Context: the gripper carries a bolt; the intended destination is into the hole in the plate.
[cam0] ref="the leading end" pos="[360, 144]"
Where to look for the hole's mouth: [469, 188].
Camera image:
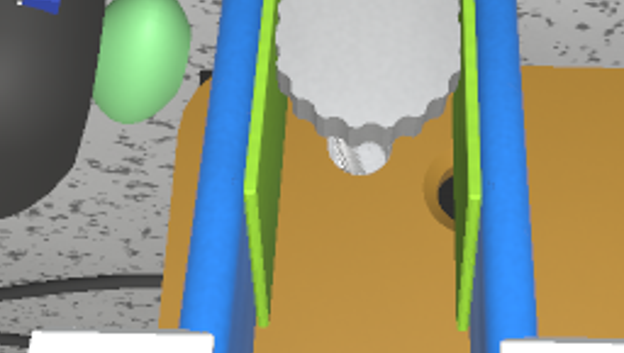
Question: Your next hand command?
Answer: Shift the bolt 14.2 mm right and 2.7 mm to the far side. Then slide it straight in.
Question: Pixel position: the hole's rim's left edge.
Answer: [437, 185]
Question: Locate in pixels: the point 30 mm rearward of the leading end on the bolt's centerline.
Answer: [368, 51]
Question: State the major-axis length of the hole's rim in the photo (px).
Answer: 64 px
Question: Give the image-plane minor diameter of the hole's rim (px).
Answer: 60 px
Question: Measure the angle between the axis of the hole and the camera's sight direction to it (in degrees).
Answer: 18.5°
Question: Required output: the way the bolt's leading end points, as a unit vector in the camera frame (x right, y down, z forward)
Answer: [-0.04, 0.49, 0.87]
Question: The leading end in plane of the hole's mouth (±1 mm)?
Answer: no
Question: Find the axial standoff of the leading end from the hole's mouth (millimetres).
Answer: 20.0 mm
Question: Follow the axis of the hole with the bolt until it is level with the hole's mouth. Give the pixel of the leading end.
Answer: [360, 196]
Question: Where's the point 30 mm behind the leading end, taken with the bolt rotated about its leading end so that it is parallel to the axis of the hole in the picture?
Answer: [359, 43]
